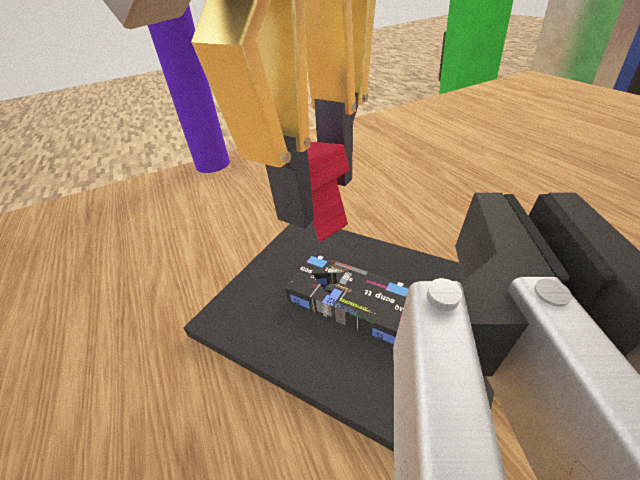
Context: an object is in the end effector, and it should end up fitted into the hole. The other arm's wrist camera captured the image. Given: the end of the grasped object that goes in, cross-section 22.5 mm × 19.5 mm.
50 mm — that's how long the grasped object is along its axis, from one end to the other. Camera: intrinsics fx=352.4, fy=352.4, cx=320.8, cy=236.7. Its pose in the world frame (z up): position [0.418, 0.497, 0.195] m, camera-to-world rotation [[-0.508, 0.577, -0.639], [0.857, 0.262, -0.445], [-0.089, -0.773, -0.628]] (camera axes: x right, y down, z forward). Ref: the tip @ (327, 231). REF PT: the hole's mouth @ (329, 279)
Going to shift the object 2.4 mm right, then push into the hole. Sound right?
No. That move goes the wrong way. Swing the object's rear end 10° right and 9° closer to the camera, pivoting on its tip. Roll it 20° counterclockwise, as seen from its rear end. Move the object 2.4 mm left. Then push it straight in.

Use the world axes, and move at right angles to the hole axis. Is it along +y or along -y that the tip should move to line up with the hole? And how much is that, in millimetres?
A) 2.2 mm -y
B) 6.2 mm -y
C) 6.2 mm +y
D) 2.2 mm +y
A

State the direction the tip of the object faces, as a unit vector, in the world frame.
[0.04, 0.23, -0.97]

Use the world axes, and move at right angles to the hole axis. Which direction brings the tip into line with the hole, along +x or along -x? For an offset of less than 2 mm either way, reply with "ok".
ok

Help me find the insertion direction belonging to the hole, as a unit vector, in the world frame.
[0.00, 0.00, -1.00]

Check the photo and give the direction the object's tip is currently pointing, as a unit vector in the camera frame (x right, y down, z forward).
[0.26, 0.84, 0.48]

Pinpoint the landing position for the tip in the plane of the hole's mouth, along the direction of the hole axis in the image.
(332, 279)
